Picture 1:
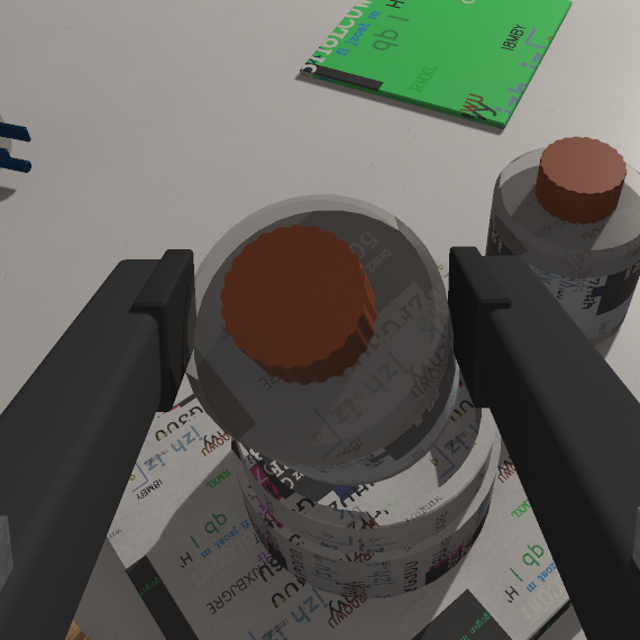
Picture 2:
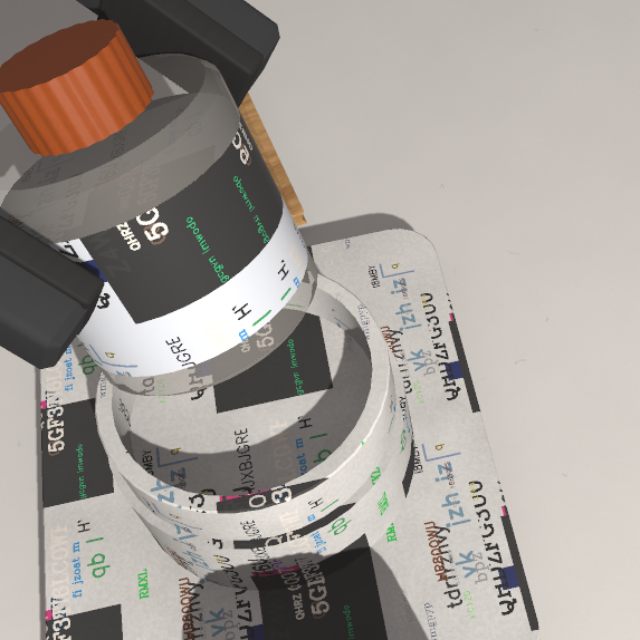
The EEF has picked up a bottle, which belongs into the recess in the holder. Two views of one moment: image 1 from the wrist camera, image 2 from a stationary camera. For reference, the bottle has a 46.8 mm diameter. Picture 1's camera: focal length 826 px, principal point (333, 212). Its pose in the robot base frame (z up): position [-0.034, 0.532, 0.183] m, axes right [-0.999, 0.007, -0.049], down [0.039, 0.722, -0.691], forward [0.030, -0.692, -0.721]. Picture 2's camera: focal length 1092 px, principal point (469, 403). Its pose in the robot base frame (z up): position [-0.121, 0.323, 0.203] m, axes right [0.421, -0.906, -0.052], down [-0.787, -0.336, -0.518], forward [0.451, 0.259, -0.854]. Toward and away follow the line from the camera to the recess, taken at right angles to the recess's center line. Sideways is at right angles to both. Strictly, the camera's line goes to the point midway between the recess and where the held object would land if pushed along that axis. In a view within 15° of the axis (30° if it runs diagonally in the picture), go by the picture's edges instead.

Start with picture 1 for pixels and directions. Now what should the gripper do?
Tilt the bottle's rear end 8° to the right and 20° away from the viewer, pivoting on its bottom. Shift the bottle 4 mm away from the viewer. Then push it straight in.
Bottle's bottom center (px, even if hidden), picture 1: (352, 375)
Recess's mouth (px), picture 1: (363, 398)
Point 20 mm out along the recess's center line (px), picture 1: (361, 349)
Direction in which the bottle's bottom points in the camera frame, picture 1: [0.18, 0.39, 0.90]
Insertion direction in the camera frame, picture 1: [0.05, 0.69, 0.72]
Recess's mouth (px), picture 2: (242, 378)
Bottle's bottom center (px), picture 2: (213, 321)
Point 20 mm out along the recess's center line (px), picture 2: (218, 323)
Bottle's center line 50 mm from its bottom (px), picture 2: (81, 101)
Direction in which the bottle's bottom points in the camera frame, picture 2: [0.30, 0.70, 0.64]
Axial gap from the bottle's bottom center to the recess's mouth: 16 mm
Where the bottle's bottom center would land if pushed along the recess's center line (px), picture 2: (232, 364)
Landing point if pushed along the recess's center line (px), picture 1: (354, 412)
